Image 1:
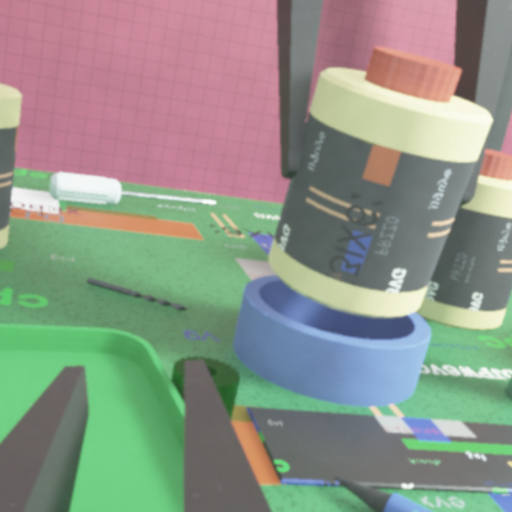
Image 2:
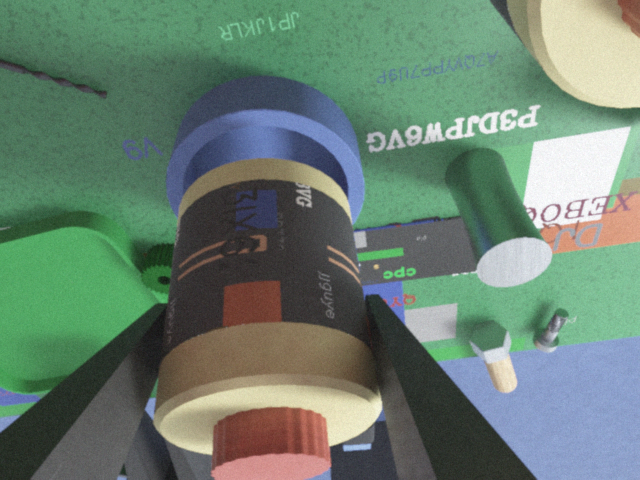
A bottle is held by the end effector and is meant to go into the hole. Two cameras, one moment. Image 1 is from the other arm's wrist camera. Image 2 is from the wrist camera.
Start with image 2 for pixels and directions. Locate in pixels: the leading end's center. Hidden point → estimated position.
(266, 217)

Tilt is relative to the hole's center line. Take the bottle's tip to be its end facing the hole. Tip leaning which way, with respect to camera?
Toward the camera.

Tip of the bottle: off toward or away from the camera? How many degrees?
Toward, 6°

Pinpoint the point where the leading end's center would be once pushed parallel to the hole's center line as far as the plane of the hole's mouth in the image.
(267, 197)

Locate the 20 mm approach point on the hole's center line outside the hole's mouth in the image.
(265, 231)

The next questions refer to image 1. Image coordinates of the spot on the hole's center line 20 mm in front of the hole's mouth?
(347, 262)

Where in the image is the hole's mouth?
(336, 307)

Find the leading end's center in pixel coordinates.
(343, 281)

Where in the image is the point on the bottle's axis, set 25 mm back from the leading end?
(361, 226)

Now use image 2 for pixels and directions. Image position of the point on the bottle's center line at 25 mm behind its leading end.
(267, 269)

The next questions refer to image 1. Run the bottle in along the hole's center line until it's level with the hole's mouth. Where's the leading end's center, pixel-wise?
(336, 307)

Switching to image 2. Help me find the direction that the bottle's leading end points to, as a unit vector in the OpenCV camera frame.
[-0.09, -0.79, 0.61]

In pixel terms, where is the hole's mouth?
(267, 197)

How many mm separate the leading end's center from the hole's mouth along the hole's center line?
12 mm

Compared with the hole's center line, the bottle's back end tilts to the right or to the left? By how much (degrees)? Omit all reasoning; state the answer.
3° right

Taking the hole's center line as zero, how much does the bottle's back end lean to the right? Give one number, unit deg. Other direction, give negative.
3
